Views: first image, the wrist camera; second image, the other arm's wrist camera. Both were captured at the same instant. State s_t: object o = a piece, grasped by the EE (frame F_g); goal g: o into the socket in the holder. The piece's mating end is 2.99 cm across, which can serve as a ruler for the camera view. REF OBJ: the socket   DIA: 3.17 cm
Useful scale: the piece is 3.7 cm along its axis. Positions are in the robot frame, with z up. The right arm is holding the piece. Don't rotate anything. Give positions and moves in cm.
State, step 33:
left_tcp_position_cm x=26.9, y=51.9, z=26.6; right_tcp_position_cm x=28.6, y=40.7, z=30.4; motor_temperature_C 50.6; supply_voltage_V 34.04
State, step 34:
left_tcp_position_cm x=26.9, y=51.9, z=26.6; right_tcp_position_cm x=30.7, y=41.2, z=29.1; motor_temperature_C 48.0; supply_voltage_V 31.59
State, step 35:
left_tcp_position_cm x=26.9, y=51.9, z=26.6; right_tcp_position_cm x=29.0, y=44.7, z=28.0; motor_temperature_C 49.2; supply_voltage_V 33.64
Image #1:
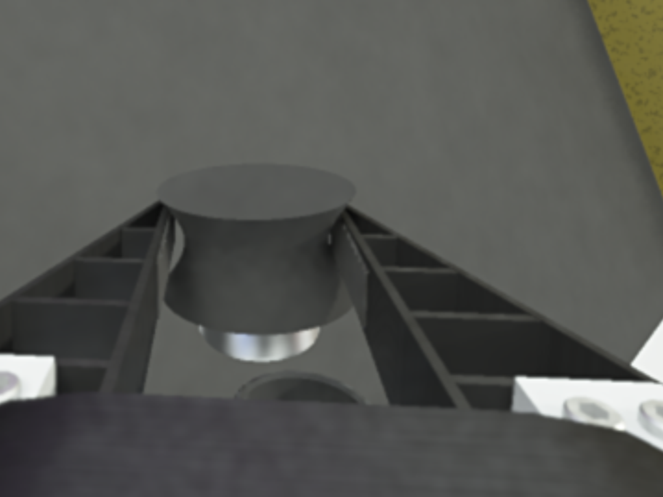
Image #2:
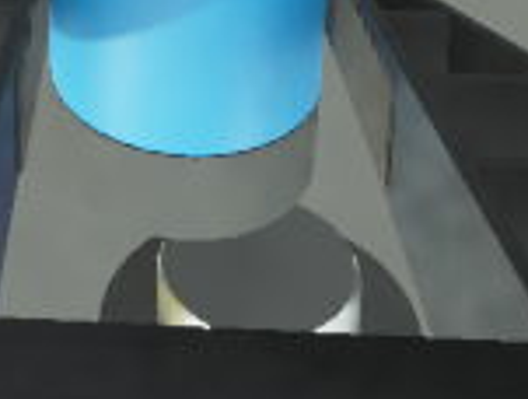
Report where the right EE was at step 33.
x=28.6, y=40.7, z=30.4
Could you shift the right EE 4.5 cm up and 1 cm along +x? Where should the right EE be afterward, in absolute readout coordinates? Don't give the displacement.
x=30.0, y=44.7, z=32.5
